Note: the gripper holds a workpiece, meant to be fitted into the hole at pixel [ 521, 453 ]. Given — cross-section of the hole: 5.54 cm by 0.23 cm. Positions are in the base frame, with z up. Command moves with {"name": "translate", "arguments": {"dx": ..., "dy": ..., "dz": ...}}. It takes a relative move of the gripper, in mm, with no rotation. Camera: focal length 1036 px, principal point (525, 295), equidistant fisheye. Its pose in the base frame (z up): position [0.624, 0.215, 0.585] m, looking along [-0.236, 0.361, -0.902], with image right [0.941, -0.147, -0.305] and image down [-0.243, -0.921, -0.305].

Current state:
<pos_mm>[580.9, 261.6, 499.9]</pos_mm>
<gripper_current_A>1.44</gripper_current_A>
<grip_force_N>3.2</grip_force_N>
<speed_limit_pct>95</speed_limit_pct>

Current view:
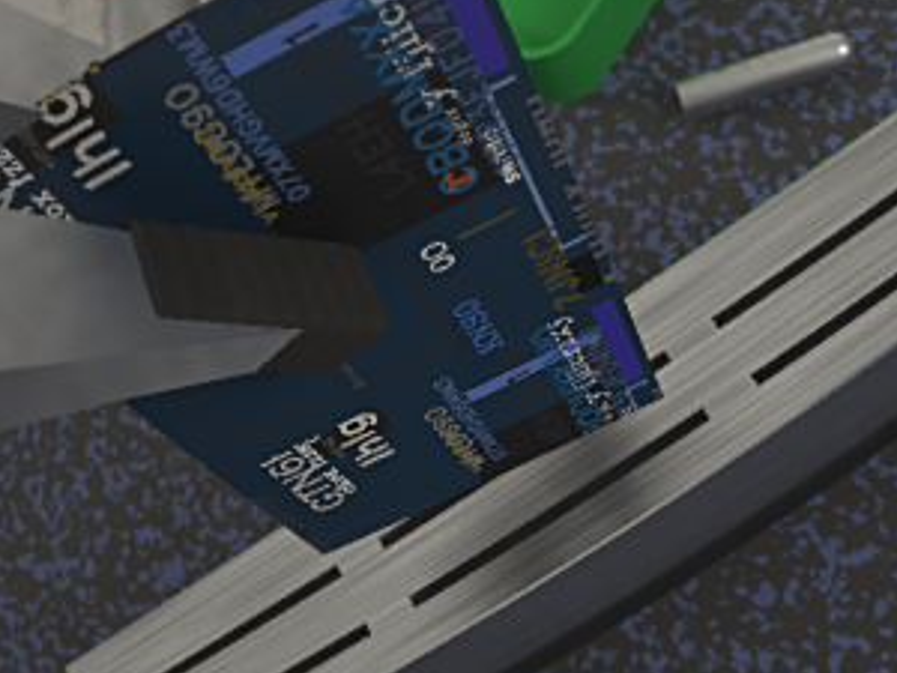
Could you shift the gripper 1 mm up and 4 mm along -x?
{"name": "translate", "arguments": {"dx": -4.0, "dy": 0.0, "dz": 1.0}}
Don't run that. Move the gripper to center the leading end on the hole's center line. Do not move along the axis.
{"name": "translate", "arguments": {"dx": 0.2, "dy": 6.4, "dz": 0.0}}
